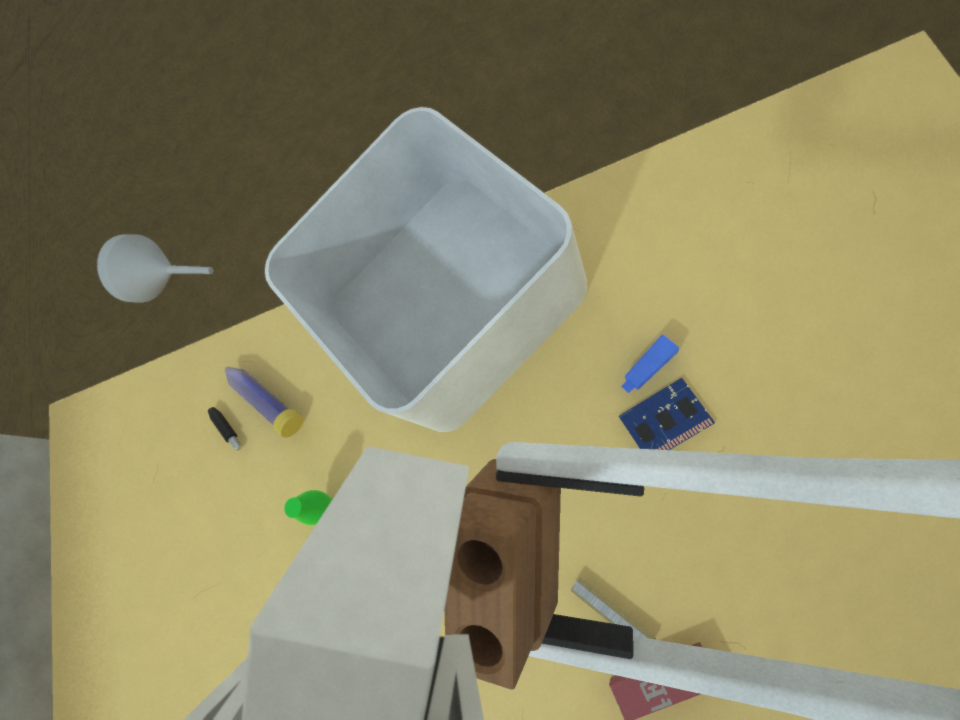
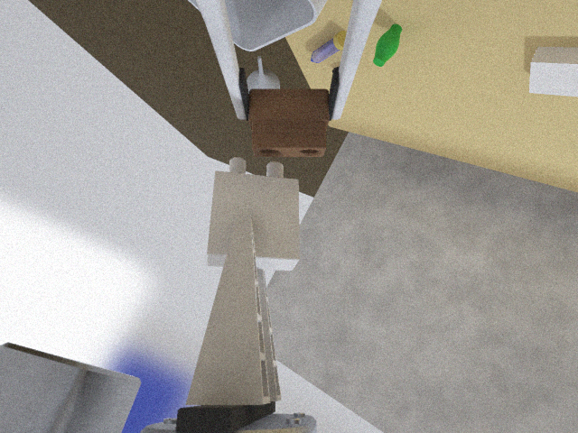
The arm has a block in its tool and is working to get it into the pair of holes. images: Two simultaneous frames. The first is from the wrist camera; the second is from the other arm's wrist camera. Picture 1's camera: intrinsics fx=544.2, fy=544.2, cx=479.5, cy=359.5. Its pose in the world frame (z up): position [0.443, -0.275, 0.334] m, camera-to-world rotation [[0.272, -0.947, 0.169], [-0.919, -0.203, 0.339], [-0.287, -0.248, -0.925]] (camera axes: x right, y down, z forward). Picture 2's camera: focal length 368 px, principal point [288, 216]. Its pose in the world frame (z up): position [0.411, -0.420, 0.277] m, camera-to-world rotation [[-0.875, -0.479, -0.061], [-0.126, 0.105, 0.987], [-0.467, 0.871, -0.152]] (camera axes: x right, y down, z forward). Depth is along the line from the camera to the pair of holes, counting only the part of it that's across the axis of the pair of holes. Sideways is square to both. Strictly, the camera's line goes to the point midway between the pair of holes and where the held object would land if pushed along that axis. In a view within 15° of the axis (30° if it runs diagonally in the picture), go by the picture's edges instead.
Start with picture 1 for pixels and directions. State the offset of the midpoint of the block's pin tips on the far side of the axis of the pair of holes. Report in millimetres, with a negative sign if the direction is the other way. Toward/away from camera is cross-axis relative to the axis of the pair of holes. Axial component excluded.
-6.9

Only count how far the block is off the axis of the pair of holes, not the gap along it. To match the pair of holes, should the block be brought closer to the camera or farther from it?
Farther

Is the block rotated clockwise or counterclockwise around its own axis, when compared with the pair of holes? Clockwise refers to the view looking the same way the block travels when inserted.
Clockwise

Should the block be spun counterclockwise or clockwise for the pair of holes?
Counterclockwise

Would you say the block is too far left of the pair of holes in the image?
Yes

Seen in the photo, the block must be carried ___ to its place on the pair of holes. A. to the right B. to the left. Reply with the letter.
A

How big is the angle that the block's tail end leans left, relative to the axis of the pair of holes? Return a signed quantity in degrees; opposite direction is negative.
-16

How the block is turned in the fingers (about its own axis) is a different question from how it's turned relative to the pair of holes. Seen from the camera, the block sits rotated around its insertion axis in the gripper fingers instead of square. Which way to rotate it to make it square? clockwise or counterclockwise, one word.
counterclockwise

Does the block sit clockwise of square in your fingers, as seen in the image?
Yes

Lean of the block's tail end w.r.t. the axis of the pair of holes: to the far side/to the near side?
Near side

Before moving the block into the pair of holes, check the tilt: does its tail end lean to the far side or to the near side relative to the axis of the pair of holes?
Near side
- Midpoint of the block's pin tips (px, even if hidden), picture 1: [412, 523]
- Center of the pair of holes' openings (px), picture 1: [478, 608]
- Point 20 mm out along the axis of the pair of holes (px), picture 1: [430, 686]
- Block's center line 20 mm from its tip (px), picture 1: [390, 591]
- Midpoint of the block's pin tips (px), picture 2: [256, 163]
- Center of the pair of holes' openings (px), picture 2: [288, 152]
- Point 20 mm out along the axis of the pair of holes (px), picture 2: [288, 193]
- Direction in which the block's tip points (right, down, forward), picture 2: [0.00, -0.90, 0.43]
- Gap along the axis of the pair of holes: 1.9 mm
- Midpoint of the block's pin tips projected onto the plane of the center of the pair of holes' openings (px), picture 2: [256, 159]
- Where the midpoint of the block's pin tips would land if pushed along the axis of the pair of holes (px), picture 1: [417, 519]
